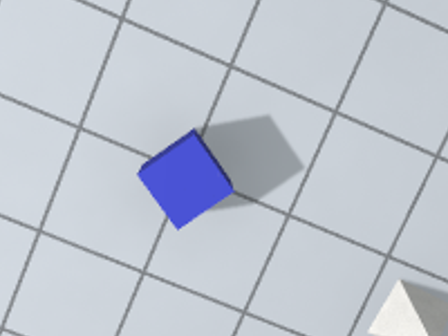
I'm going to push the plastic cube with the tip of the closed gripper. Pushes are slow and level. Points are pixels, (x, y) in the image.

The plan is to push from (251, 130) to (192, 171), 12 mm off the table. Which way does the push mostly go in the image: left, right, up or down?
left

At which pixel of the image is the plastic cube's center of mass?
(186, 177)

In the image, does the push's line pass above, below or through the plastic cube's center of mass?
Through it

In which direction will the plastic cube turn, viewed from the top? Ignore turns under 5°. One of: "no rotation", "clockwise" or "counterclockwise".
no rotation
